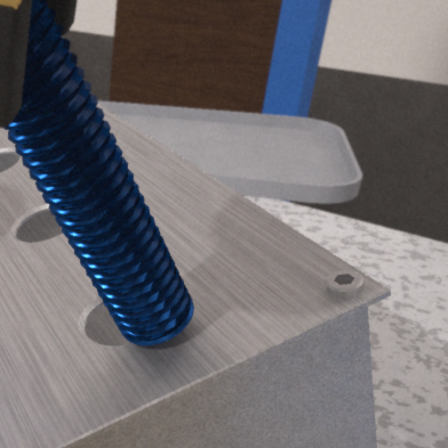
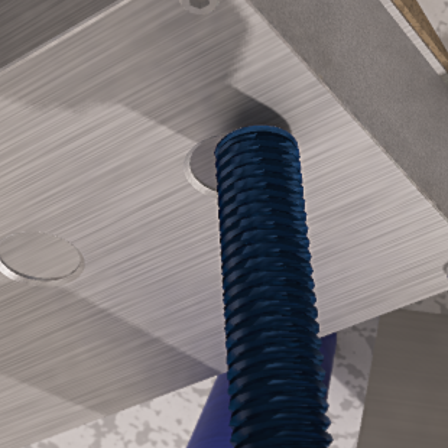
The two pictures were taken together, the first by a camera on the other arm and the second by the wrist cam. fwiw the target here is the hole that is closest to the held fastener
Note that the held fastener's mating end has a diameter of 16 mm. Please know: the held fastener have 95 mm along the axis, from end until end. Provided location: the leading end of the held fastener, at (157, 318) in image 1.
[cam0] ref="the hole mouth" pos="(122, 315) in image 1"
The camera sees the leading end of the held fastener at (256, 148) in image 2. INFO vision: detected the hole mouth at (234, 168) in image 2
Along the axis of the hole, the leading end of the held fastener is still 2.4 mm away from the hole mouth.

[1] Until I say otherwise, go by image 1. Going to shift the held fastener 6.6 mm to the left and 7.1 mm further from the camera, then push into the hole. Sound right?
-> Not yet. Swing the held fastener's tail end 10° to the right and 2° further from the camera, pivoting on its leading end. Then make that move, and guide it straight in.
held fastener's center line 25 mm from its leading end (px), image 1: (108, 224)
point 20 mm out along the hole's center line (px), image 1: (99, 238)
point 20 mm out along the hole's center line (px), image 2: (229, 252)
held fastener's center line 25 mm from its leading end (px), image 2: (266, 268)
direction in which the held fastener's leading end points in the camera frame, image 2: [-0.09, -0.79, 0.60]
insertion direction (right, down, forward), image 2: [0.00, -0.70, 0.71]
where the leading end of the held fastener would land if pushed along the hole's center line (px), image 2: (257, 138)
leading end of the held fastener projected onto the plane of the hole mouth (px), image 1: (159, 327)
